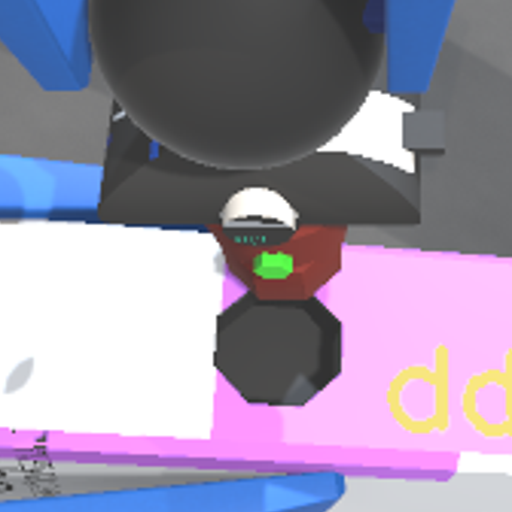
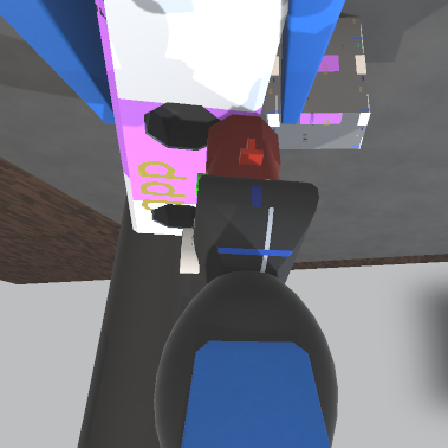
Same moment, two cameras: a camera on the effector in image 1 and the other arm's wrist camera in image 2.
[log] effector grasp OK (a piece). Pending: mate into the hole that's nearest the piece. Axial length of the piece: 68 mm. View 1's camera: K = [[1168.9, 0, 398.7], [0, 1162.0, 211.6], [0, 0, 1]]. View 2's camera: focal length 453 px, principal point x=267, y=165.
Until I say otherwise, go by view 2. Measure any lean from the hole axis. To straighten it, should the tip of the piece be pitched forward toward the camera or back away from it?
The tip should be pitched forward toward the camera.
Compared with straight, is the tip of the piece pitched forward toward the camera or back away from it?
The tip is pitched back away from the camera.
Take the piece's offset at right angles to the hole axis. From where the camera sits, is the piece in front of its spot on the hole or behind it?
behind
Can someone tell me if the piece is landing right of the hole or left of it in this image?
It's landing right of it.
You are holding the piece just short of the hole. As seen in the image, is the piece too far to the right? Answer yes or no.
Yes
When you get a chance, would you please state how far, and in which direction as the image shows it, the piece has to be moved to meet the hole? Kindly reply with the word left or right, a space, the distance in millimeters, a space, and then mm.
left 13.2 mm
